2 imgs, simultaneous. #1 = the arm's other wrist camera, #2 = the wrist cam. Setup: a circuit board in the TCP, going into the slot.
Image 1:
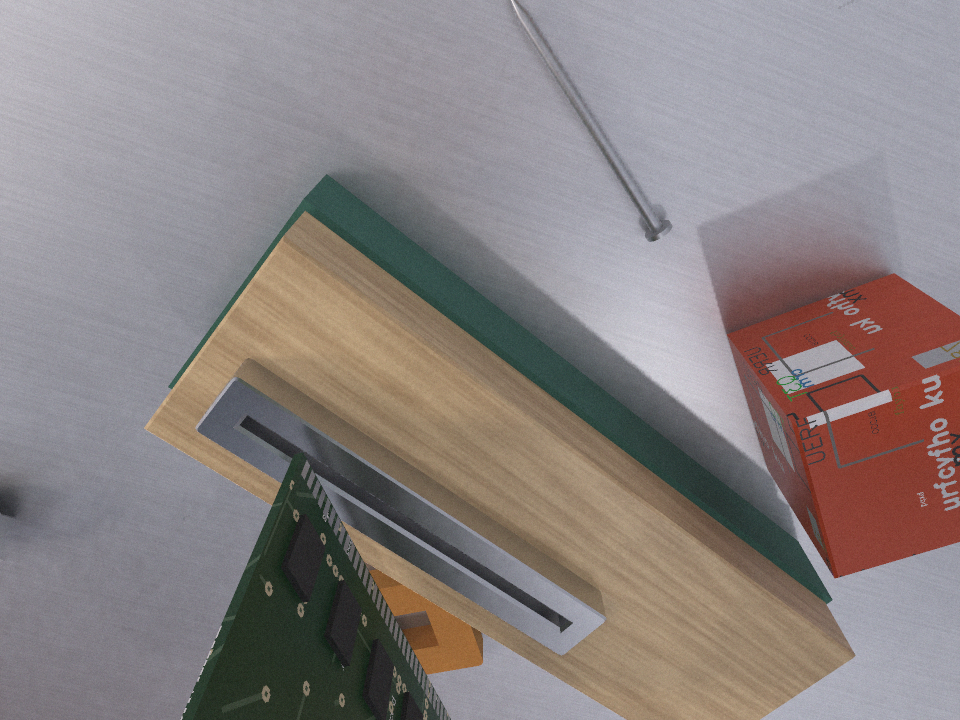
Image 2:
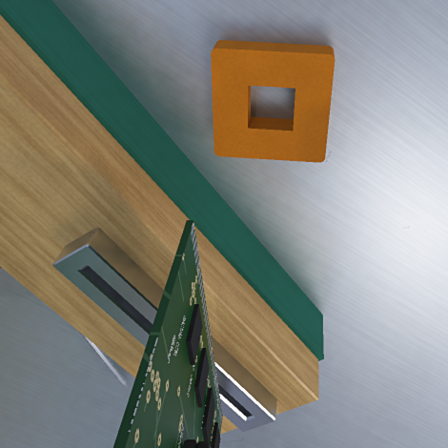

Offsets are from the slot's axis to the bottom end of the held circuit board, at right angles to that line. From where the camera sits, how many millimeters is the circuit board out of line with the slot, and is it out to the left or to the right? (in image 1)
4.1 mm, to the left
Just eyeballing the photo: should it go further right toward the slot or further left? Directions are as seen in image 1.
It should go further right.
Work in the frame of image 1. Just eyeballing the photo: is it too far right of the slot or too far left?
It's too far left.
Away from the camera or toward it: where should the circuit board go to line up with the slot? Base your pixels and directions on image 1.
Toward it
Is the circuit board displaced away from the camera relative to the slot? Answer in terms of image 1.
Yes
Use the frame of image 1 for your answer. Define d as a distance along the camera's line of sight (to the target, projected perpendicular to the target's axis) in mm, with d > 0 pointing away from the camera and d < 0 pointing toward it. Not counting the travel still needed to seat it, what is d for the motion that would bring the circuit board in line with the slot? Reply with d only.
-14.9
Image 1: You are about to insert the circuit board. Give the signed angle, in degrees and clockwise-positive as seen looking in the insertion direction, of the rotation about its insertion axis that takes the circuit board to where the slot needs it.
-32°
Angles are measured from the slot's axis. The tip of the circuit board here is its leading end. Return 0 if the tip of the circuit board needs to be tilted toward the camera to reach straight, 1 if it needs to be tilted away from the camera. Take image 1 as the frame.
1
